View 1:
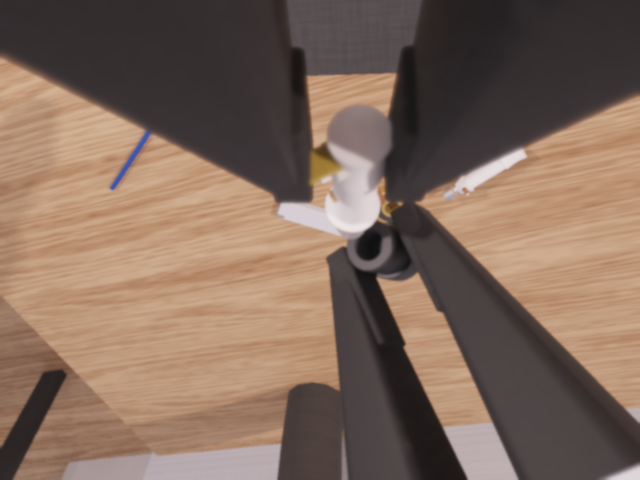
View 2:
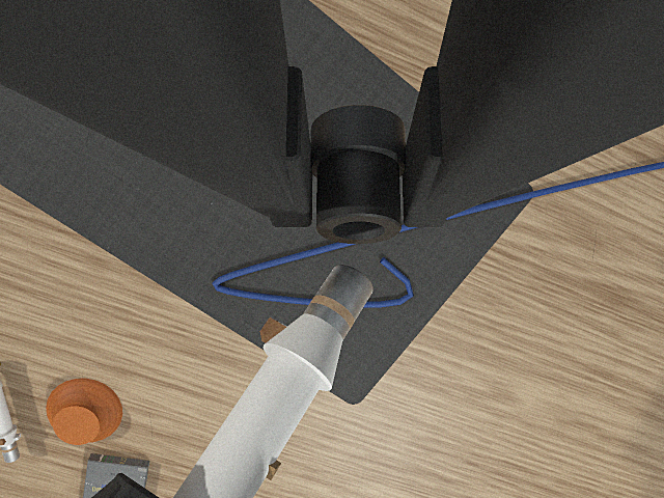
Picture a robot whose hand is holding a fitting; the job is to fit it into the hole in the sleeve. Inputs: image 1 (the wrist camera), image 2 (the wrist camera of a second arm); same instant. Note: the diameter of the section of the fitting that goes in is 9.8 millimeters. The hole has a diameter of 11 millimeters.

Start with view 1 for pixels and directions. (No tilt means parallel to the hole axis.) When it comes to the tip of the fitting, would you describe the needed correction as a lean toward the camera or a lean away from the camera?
Toward

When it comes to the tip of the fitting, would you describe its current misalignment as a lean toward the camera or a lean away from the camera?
Away

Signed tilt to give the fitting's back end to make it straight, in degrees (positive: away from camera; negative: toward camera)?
+29.7°

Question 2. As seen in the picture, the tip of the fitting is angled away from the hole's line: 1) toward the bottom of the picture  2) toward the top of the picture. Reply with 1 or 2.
1

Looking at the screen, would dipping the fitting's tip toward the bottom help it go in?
No

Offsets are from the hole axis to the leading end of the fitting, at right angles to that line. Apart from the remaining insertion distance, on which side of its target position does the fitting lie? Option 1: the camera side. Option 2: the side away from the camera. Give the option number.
2

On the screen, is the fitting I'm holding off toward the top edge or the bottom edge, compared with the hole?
top

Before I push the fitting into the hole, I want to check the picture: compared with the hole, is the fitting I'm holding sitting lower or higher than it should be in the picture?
higher

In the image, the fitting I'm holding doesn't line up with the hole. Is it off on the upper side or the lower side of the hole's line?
upper
